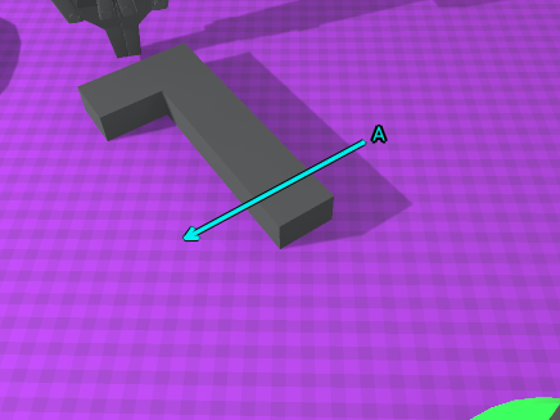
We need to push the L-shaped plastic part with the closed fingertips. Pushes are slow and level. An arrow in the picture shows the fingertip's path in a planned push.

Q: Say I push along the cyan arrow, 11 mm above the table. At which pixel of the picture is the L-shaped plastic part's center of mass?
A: (204, 126)

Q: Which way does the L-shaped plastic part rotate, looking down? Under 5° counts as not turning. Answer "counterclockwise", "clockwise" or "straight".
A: clockwise
